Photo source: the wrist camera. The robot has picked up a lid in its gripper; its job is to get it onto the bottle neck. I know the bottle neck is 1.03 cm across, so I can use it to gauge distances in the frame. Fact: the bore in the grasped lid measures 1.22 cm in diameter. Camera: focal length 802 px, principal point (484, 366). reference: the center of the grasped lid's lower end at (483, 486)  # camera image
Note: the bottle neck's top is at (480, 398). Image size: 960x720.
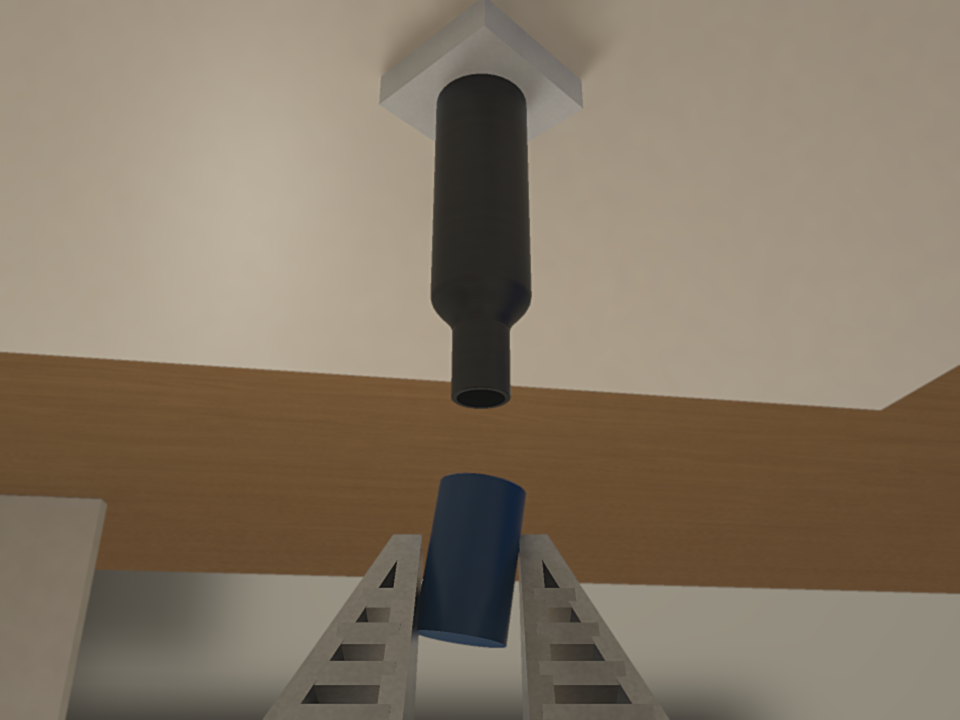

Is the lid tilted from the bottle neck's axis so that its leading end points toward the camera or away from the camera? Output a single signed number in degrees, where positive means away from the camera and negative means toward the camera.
1
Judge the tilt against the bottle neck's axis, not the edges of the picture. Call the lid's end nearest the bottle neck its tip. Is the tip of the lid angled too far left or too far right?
Too far right
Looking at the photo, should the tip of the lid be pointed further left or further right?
It should be pointed further left.
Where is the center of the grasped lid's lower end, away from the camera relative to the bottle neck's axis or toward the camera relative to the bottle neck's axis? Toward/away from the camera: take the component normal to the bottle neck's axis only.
Away
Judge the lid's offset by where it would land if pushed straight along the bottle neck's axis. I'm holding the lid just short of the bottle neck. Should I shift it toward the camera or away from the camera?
I should shift it toward the camera.
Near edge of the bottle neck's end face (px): (480, 387)
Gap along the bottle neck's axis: 14 mm
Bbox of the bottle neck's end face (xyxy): [451, 387, 510, 409]
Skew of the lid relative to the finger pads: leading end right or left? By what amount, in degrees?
8° right
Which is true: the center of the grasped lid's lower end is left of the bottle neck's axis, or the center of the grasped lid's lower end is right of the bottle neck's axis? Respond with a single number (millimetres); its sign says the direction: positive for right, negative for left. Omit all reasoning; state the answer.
0
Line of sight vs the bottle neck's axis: 68°
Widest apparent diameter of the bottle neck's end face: 60 px
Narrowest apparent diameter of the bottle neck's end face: 22 px
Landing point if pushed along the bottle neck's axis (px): (483, 406)
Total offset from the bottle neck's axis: 4 mm
